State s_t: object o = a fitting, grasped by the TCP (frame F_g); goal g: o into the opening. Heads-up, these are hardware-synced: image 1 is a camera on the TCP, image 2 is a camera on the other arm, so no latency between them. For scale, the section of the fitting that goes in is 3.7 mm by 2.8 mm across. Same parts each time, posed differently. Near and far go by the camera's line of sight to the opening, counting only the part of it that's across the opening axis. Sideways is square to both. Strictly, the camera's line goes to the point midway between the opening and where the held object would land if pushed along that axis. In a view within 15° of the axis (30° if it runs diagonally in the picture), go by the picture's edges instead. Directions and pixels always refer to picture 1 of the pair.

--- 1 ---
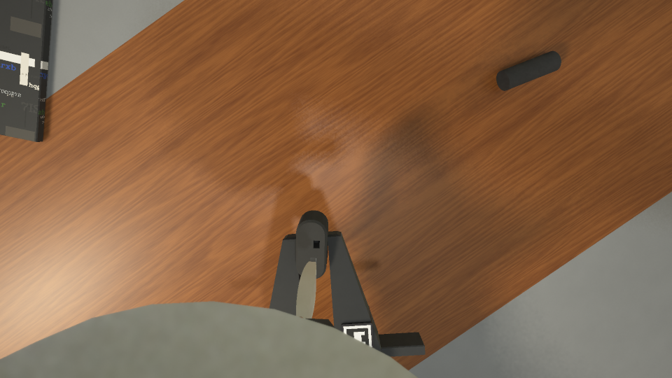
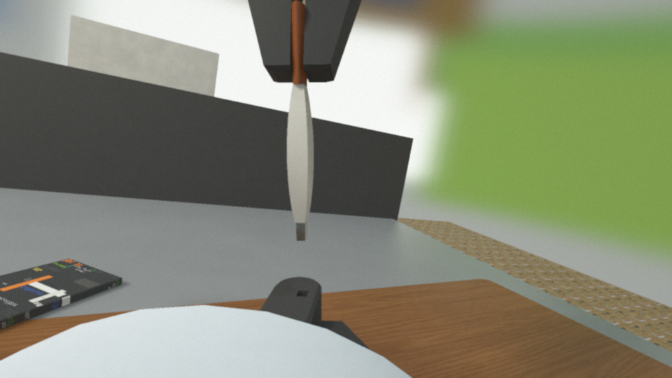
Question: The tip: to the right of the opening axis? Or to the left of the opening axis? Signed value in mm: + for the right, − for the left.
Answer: 0
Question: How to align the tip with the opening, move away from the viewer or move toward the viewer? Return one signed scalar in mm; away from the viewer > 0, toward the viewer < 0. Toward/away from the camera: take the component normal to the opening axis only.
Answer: 0
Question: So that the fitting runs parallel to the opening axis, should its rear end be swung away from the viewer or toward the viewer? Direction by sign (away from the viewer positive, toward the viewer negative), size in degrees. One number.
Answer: 0
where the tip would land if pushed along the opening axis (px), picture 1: x=316, y=244
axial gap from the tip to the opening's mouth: 18 mm

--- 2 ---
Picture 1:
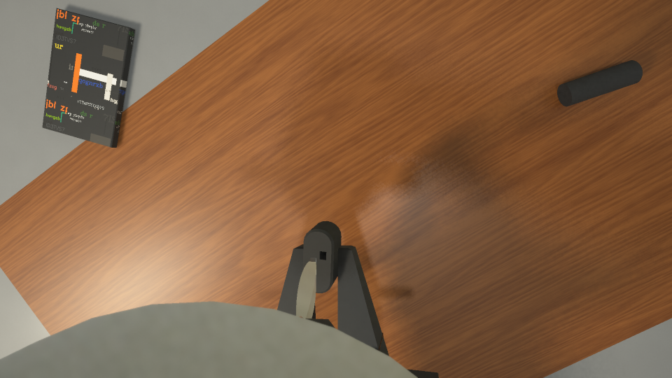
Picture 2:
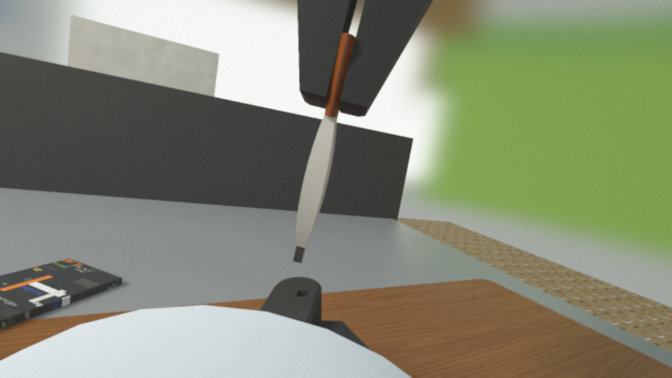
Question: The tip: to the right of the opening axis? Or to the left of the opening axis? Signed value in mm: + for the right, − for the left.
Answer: -1
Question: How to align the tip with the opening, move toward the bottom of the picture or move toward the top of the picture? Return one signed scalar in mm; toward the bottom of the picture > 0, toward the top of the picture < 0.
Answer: 1
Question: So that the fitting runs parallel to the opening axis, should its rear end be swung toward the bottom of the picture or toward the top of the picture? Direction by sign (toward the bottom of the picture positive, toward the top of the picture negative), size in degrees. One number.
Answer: -5
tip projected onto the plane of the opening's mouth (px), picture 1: x=320, y=252
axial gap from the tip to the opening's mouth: 11 mm

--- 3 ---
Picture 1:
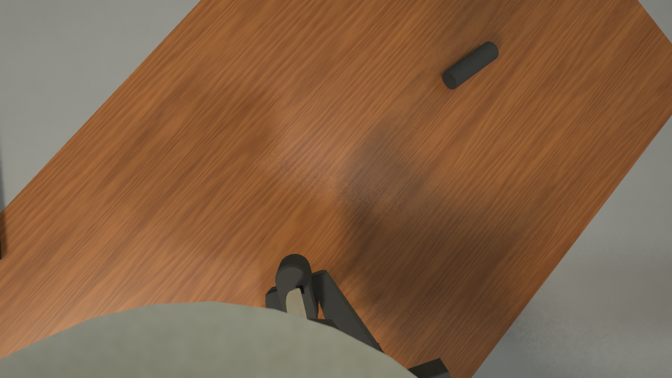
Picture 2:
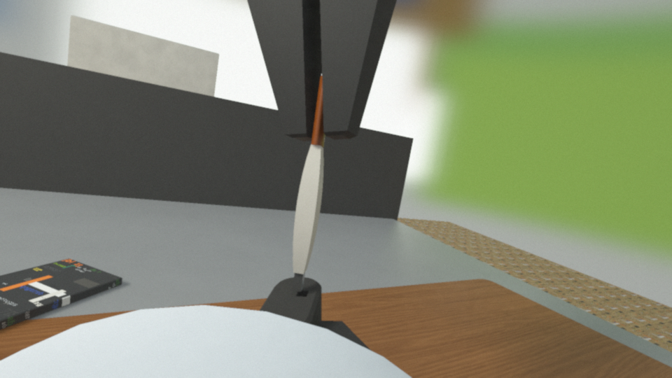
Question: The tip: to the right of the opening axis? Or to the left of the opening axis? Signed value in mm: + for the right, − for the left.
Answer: -1
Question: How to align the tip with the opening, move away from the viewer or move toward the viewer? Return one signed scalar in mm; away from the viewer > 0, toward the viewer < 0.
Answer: -1
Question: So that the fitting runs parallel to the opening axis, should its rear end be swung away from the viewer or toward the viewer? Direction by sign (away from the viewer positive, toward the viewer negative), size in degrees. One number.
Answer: 11
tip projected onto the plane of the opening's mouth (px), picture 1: x=297, y=290
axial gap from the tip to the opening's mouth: 1 mm

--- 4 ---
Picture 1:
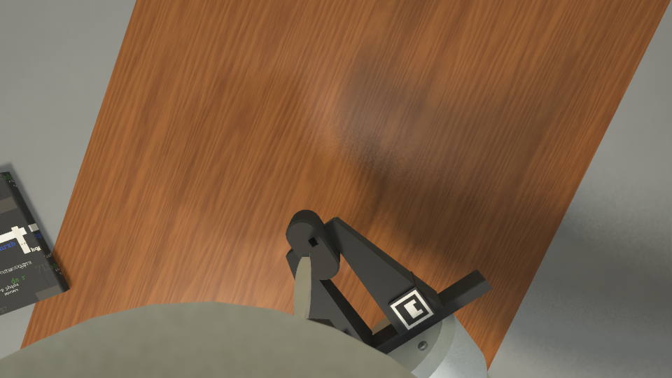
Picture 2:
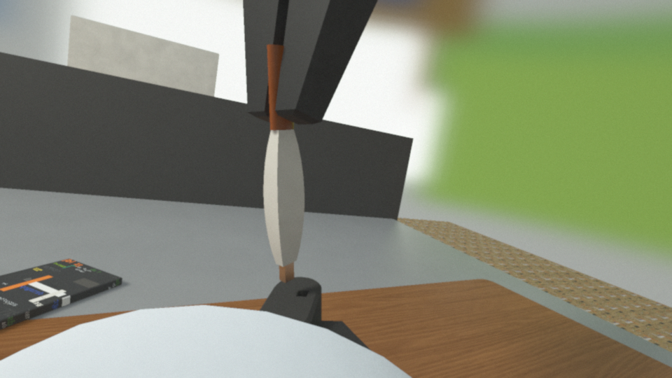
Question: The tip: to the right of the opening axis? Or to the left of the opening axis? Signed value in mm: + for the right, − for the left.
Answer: -1
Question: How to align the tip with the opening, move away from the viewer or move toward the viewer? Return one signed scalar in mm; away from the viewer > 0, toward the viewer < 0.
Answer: -5
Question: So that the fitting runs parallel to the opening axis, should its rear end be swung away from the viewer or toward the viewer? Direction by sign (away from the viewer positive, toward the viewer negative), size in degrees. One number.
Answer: -3
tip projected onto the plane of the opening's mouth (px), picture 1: x=308, y=250
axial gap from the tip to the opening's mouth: 6 mm

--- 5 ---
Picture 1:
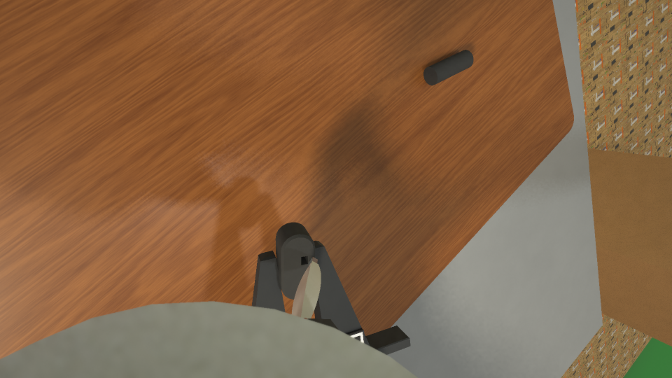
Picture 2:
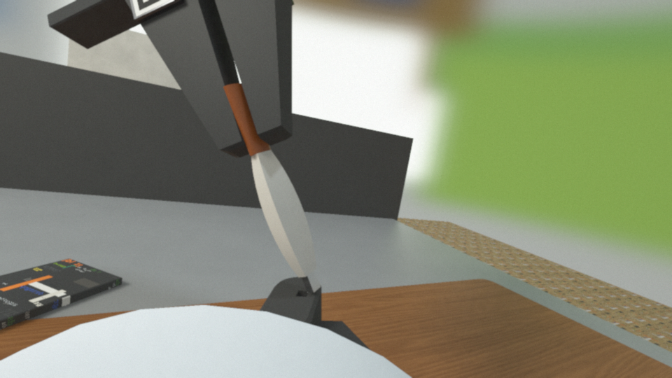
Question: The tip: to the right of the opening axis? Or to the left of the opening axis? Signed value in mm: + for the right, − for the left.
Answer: 3
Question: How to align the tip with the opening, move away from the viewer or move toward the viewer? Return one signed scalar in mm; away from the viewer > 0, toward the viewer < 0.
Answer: -2
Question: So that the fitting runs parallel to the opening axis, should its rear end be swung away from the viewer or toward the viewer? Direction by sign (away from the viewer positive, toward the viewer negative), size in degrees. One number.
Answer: 10
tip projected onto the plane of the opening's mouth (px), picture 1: x=312, y=259
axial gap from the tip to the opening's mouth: 1 mm

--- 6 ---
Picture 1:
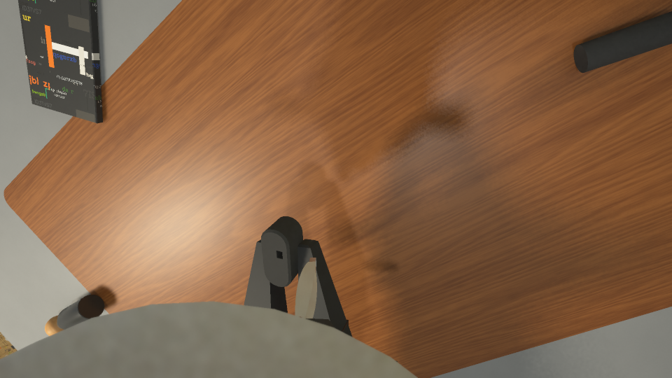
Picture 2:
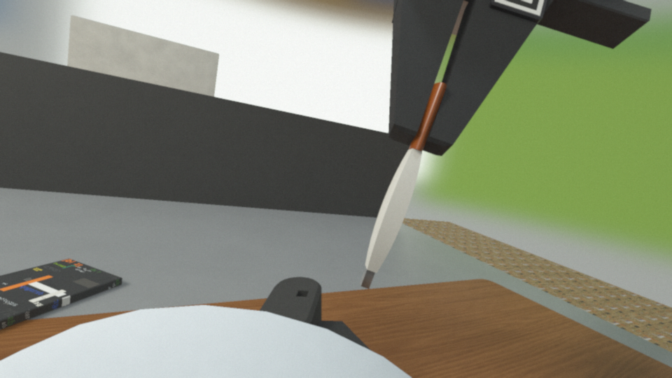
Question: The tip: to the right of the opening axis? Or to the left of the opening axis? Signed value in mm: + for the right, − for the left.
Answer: 15
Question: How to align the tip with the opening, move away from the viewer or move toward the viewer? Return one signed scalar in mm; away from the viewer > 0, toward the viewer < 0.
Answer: 14
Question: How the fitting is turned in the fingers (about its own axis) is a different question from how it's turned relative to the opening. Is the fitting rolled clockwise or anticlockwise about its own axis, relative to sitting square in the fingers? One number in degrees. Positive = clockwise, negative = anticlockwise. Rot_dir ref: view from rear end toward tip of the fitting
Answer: -5
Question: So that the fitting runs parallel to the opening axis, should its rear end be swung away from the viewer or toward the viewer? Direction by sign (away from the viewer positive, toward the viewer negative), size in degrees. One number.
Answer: 18
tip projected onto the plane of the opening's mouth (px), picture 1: x=315, y=258
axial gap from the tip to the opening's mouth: 2 mm
